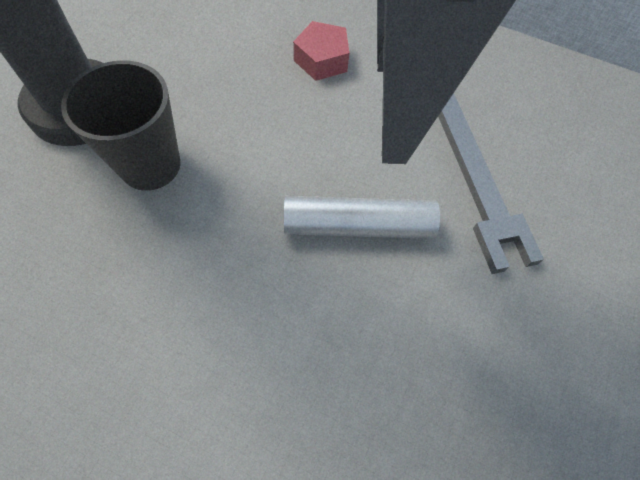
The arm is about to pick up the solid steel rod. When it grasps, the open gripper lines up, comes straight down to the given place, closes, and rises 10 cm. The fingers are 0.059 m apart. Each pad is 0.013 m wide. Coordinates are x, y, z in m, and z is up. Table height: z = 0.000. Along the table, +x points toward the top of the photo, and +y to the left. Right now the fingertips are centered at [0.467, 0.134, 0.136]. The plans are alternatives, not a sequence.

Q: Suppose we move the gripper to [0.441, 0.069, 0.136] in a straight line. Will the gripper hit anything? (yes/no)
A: no

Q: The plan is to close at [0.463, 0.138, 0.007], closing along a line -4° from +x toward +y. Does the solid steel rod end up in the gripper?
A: Yes

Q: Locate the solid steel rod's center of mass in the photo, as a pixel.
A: [360, 217]

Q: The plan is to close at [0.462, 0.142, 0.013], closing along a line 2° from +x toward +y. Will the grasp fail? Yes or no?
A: No

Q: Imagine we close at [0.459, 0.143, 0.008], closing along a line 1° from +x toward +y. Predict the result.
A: It's held firmly, and lifts cleanly.

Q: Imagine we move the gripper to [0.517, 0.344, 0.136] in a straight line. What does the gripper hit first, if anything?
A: Nothing

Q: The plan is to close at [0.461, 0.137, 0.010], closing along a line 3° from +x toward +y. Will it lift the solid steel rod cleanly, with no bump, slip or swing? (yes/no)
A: yes

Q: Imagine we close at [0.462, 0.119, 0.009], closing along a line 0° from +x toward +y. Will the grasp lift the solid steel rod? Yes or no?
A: Yes

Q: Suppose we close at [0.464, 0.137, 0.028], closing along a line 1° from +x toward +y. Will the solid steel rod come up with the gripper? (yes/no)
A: no

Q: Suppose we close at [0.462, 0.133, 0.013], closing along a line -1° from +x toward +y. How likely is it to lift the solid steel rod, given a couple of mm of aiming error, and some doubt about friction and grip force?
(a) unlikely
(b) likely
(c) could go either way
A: b
